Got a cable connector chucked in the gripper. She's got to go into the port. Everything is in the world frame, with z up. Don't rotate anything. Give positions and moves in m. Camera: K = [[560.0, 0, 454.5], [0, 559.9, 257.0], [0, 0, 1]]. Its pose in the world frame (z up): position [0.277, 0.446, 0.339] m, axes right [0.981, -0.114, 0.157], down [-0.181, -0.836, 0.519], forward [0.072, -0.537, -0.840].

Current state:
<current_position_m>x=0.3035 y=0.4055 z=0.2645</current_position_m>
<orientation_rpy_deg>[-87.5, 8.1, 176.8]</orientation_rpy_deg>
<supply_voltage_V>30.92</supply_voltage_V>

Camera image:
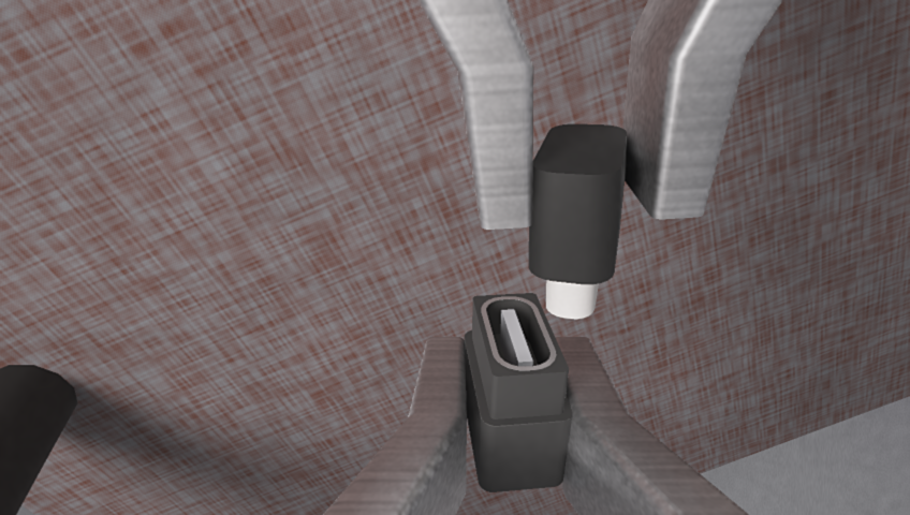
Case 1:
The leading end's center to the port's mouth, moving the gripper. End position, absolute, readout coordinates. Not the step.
x=0.2926 y=0.4005 z=0.2665
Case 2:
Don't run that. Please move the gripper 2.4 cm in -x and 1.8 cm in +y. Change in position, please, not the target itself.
x=-0.0240 y=0.0180 z=0.0000
